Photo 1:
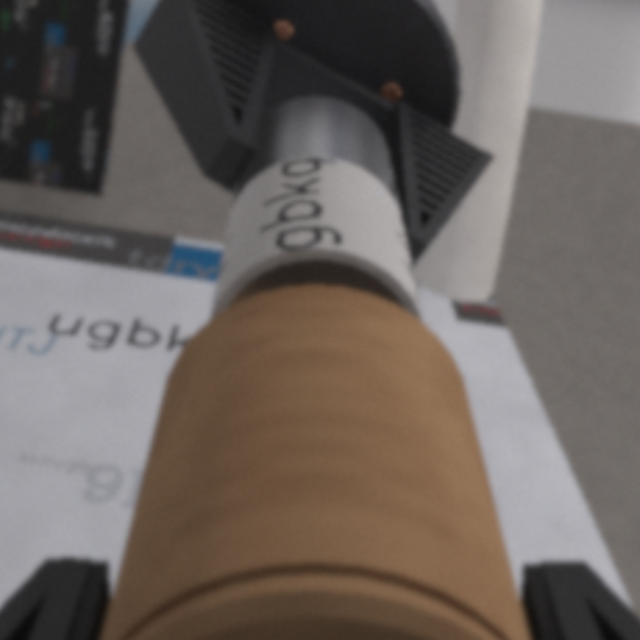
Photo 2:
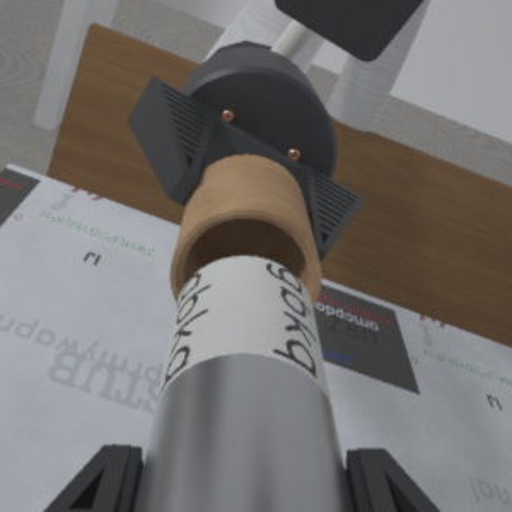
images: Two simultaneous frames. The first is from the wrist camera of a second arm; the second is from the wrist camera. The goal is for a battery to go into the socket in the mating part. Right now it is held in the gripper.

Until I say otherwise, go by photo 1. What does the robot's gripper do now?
It's lined up and straight, so slide it straight in.
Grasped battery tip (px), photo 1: (316, 346)
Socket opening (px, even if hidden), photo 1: (315, 421)
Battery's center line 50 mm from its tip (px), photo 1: (315, 188)
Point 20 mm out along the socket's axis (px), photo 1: (314, 324)
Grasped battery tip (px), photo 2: (244, 316)
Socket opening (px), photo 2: (245, 278)
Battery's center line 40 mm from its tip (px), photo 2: (243, 479)
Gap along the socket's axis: 1.50 cm
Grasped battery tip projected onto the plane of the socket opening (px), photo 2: (244, 279)
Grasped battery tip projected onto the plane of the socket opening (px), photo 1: (316, 422)
